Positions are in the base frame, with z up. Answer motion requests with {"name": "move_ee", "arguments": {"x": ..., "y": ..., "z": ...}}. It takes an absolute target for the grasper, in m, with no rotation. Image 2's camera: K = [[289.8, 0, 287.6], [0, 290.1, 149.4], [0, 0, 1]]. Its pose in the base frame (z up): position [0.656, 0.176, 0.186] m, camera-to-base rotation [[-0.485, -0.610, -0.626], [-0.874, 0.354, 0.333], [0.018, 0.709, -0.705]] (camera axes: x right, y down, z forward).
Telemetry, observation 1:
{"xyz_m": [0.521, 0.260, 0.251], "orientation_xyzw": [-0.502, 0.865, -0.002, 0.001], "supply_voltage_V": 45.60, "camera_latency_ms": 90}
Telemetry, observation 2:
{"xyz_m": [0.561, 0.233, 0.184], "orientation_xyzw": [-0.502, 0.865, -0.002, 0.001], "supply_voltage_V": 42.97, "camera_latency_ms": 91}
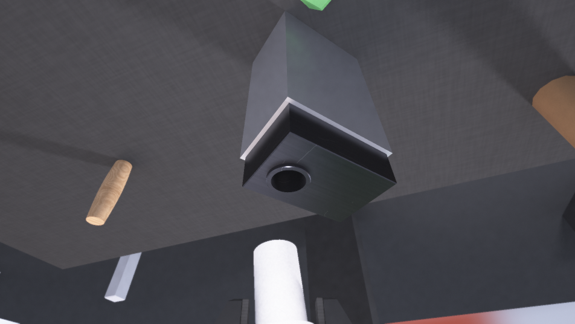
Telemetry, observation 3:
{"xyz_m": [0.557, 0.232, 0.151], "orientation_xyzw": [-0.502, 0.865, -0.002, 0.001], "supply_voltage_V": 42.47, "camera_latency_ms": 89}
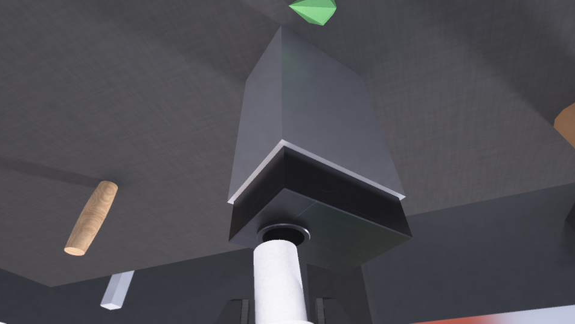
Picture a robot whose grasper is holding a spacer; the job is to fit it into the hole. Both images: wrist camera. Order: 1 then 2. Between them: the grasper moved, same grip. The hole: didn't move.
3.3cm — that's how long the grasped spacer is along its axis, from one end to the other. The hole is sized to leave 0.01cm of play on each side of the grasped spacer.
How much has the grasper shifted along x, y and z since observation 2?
[-0.004, -0.001, -0.033]
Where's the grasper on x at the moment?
0.557 m
